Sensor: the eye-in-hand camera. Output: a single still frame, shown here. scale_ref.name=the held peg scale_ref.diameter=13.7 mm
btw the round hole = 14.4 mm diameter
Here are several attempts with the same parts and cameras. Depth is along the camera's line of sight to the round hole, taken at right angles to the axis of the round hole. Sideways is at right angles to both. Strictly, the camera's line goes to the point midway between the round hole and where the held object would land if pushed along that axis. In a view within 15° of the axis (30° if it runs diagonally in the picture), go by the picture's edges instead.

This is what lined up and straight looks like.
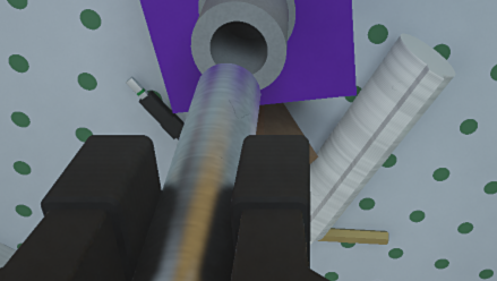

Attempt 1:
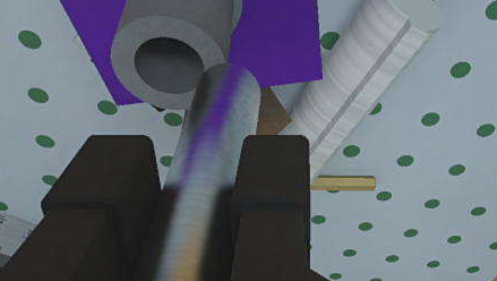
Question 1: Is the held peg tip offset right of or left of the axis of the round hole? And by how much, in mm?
right, 13.0 mm
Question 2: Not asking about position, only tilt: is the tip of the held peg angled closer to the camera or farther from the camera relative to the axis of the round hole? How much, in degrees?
farther, 12°
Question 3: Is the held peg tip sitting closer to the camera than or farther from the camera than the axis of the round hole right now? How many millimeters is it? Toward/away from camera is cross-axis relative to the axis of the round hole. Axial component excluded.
farther, 2.4 mm
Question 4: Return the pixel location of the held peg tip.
(229, 93)
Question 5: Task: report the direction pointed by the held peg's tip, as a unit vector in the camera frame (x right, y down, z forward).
[0.00, -0.64, 0.77]

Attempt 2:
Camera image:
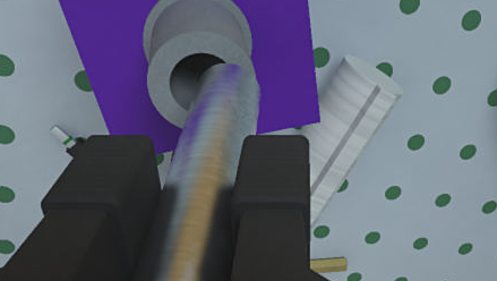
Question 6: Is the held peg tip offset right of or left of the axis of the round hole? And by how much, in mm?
right, 5.3 mm
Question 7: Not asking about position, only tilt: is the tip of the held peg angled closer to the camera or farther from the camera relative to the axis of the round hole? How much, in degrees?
closer, 2°
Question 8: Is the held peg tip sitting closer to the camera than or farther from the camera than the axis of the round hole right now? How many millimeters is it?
farther, 0.5 mm
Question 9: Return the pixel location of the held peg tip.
(229, 93)
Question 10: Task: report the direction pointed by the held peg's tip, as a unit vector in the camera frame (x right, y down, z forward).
[0.00, -0.64, 0.77]

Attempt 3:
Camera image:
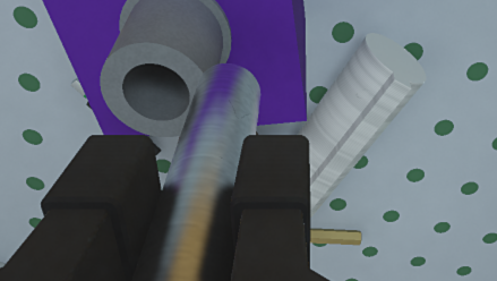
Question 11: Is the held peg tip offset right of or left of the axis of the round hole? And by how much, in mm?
right, 14.7 mm
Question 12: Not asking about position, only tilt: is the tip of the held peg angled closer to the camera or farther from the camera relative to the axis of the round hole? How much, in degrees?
farther, 5°
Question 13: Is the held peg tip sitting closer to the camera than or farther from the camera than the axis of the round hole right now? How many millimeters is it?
closer, 6.0 mm
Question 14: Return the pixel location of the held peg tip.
(229, 93)
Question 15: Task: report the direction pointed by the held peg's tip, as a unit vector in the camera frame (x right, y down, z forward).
[0.00, -0.64, 0.77]

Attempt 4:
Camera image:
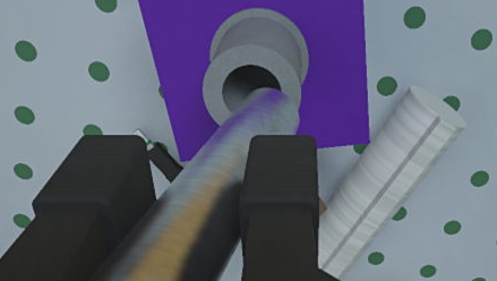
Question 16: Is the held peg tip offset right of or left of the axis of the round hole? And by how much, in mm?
right, 4.8 mm
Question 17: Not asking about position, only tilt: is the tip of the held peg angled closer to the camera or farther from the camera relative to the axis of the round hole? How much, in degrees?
0°
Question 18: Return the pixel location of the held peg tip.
(269, 118)
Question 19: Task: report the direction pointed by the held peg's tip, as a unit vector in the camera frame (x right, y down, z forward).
[0.18, -0.50, 0.85]

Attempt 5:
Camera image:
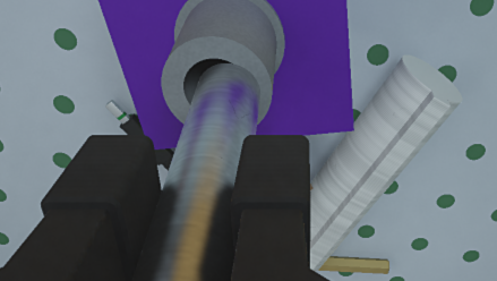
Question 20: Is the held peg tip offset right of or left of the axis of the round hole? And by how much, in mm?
right, 2.6 mm
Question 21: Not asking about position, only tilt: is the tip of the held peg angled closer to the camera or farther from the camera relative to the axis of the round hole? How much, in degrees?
0°
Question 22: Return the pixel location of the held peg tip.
(229, 93)
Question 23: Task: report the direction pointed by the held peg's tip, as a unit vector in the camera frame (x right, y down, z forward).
[0.00, -0.64, 0.77]

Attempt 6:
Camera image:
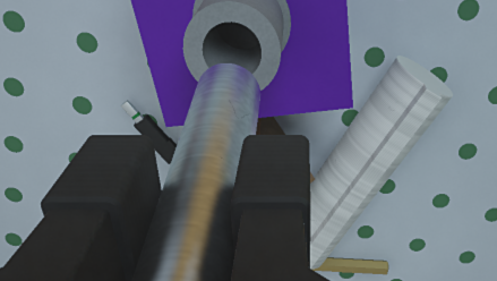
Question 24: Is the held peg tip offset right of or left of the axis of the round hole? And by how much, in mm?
right, 2.1 mm
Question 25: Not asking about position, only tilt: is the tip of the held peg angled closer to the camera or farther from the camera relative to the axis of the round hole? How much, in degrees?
closer, 5°
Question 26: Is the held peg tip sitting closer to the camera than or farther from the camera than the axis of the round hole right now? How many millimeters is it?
farther, 1.9 mm
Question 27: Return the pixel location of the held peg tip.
(229, 93)
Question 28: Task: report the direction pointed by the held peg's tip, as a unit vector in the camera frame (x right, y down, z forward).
[0.00, -0.64, 0.77]

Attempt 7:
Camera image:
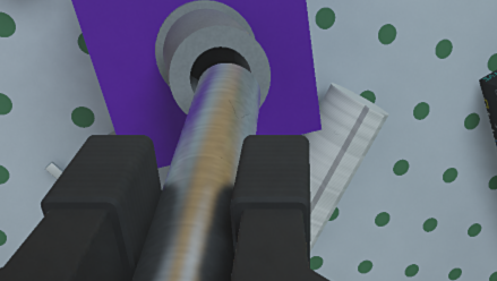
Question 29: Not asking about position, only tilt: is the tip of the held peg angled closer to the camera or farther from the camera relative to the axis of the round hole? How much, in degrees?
closer, 3°
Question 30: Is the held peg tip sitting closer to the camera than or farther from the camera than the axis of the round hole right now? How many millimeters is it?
farther, 0.3 mm
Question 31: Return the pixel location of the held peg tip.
(229, 93)
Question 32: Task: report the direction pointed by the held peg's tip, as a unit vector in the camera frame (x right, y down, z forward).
[0.00, -0.64, 0.77]
